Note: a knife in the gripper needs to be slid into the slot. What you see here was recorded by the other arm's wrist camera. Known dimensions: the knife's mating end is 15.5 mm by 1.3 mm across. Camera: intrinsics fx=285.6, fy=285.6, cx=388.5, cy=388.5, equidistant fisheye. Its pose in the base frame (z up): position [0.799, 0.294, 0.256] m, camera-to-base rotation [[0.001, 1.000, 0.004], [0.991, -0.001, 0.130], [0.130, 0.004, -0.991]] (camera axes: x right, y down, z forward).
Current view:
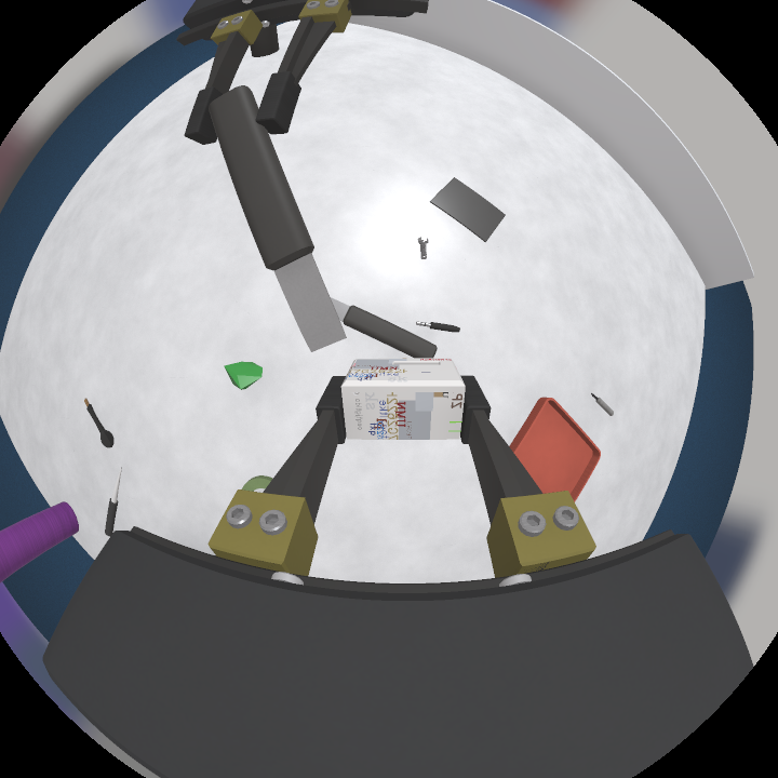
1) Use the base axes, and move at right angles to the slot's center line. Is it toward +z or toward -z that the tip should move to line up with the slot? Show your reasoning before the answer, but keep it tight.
Move to the right ≈ 32.9 mm, along [-0.05, 1.00, 0.08]
Move away from the viewer ≈ -5.7 mm, along [-0.41, 0.05, -0.91]
z: 32.9 × 0.08 + -5.7 × -0.91 = 7.8 mm
So: +z
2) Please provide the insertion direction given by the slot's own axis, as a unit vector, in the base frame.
[0.91, 0.08, -0.40]
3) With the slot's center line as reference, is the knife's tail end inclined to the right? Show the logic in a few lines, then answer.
Tip at (328, 345)
50 mm back along its center line: (277, 226)
If it were straight, that would be at (320, 213)
The difference has a component of 44.1 px to the left
At about 2.69 px/mm, that's 44.1 / 2.69 = 16.4 mm
Its tail end leans asin(16.4 / 50) = 19° that way, so its tip points to the right
So: No
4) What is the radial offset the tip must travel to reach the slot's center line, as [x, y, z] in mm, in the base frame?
[0.7, 32.5, 7.7]
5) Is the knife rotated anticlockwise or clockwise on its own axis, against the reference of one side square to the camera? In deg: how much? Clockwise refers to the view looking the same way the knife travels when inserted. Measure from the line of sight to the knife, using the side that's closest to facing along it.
Clockwise, 15 degrees
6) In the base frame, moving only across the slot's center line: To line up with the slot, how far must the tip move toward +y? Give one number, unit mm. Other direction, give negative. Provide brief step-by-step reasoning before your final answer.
Move to the right ≈ 32.9 mm, along [-0.05, 1.00, 0.08]
Move away from the viewer ≈ -5.7 mm, along [-0.41, 0.05, -0.91]
y: 32.9 × 1.0 + -5.7 × 0.05 = 32.6 mm
So: 32.6
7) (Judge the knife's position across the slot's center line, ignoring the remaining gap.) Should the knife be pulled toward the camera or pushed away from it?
pulled
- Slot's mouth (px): (416, 362)
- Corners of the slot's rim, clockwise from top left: (393, 361), (438, 361), (439, 364), (393, 364)
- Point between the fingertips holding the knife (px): (233, 132)
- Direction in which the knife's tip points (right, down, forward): [0.35, 0.85, 0.39]
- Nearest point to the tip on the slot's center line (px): (416, 345)
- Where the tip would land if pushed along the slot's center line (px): (330, 362)
